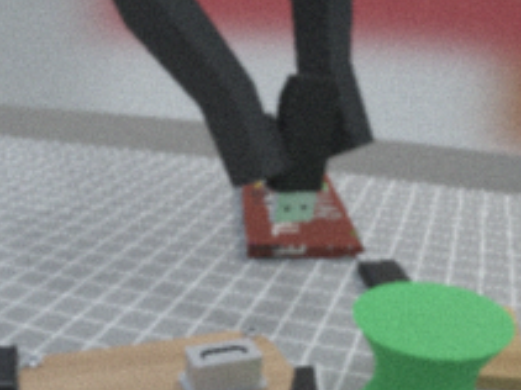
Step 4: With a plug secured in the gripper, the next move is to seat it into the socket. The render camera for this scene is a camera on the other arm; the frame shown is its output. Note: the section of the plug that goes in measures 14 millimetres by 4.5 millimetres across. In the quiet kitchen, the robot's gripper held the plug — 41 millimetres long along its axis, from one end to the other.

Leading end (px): (288, 219)
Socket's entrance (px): (223, 351)
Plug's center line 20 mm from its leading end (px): (300, 151)
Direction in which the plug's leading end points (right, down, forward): [-0.14, 0.95, 0.27]
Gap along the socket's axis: 39.5 mm
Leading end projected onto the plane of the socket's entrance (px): (282, 340)

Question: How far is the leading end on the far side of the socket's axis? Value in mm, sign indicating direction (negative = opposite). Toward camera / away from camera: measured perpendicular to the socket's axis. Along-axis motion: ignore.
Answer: +8.3

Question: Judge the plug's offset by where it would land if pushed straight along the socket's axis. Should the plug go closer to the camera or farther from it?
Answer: Closer

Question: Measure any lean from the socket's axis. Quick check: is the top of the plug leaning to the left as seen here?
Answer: No.

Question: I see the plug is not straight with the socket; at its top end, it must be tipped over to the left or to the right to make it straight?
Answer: It must be tipped to the left.

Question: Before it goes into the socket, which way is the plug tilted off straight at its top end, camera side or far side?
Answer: Far side

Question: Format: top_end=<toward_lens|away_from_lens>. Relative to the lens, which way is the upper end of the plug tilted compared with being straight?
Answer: top_end=away_from_lens
